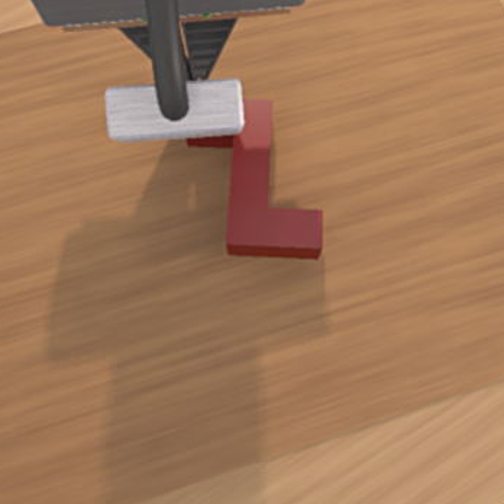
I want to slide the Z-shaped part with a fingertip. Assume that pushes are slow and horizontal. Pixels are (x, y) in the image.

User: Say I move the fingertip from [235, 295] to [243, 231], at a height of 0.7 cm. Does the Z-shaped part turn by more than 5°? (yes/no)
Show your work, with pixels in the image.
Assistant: In the image, it goes mostly up.
The center of mass is at [250, 176]. Projected to the push's height, it's at [251, 180].
The push's line passes through the center of mass.
Pushing up, through the center of mass, slides it with almost no turn.
Answer: no
